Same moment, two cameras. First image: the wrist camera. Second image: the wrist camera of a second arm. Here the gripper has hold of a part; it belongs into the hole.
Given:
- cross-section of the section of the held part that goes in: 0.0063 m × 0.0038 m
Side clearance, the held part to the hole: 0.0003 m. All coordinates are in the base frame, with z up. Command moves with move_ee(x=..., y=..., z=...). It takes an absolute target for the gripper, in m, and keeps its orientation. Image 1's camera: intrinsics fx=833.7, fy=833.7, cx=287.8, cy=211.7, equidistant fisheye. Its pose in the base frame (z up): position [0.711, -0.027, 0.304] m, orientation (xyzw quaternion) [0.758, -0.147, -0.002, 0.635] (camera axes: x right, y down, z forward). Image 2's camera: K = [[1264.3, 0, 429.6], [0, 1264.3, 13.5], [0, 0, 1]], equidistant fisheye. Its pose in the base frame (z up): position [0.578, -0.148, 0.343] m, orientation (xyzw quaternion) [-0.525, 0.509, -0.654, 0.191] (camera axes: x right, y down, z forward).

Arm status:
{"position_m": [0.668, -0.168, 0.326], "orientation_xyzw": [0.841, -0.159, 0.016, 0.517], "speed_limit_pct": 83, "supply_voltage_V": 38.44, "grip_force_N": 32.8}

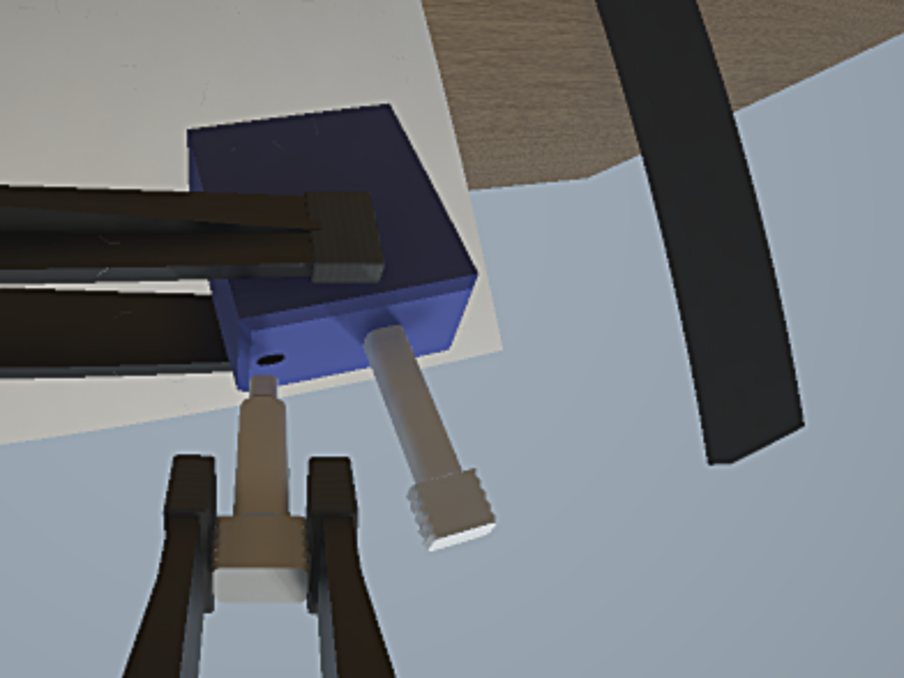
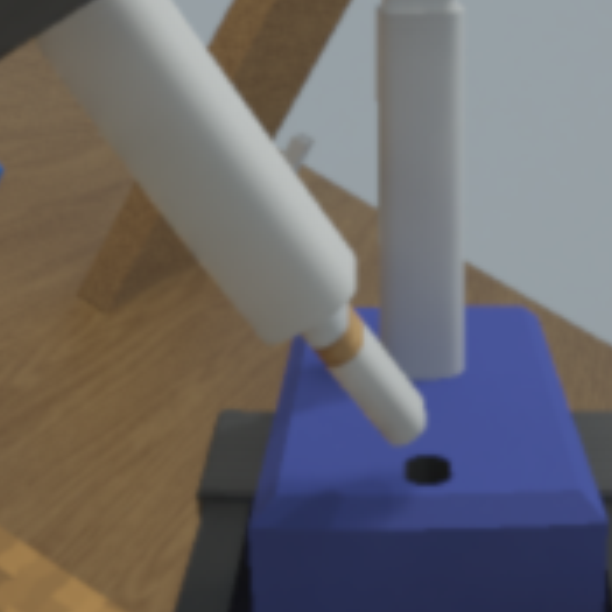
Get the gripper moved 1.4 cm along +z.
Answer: move_ee(x=0.668, y=-0.168, z=0.340)

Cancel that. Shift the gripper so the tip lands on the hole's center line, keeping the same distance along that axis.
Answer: move_ee(x=0.670, y=-0.171, z=0.327)
